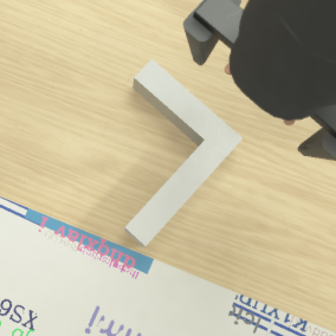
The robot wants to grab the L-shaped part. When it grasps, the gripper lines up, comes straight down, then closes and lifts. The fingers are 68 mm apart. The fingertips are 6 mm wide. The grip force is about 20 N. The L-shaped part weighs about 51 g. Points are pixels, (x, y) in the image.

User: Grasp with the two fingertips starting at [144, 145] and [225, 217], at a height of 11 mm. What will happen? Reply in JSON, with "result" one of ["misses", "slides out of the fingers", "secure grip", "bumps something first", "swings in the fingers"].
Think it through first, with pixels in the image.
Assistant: Way in: clear.
The fingers overlap it by 11 mm from their tips.
Width at the pads: 16 mm
Once gripped, the pads press on it head-on.
Weight: about 51 g
Center of mass: [179, 152], 19 mm horizontally from the middle of where it's gripped
The pads can hold that.
Answer: {"result": "secure grip"}
